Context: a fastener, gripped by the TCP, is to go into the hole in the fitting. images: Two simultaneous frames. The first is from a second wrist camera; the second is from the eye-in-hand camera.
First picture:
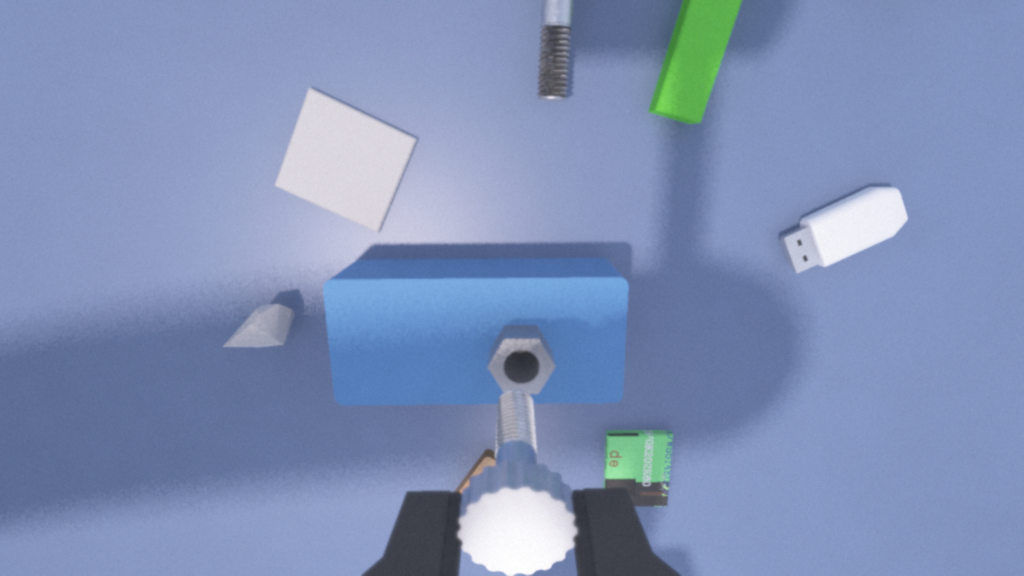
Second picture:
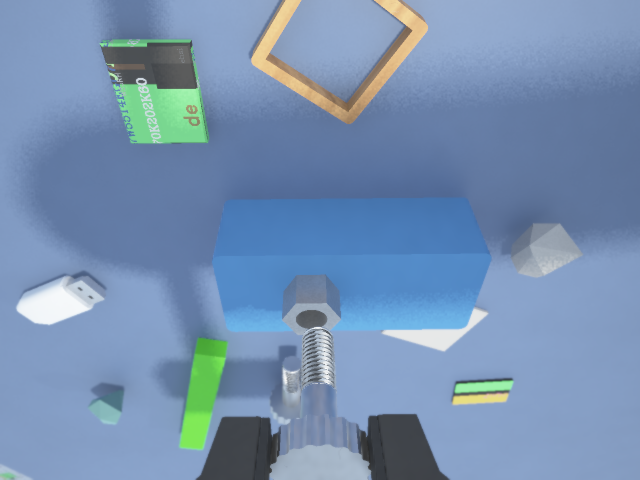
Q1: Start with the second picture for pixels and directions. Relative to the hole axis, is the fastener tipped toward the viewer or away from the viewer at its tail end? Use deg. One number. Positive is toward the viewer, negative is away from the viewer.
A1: 9

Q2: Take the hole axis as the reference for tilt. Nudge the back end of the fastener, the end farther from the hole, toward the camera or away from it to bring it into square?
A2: Away from it

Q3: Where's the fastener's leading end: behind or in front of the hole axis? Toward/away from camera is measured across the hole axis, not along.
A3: in front

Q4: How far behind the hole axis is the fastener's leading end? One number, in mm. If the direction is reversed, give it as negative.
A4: -5.9

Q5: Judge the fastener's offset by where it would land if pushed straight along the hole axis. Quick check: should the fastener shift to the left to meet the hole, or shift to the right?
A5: It should shift to the left.

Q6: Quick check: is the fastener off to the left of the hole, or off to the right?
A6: It's off to the right.
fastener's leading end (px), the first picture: x=515, y=402
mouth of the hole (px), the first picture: x=521, y=366
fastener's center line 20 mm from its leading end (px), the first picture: x=516, y=452
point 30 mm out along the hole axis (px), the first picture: x=524, y=417
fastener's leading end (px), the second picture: x=317, y=337
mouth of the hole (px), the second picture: x=311, y=319
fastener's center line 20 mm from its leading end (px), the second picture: x=318, y=390
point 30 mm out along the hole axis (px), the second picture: x=312, y=403
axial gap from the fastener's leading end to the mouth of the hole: 11.1 mm
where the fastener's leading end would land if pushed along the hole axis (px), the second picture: x=317, y=308
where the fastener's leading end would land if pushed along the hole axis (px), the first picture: x=515, y=385
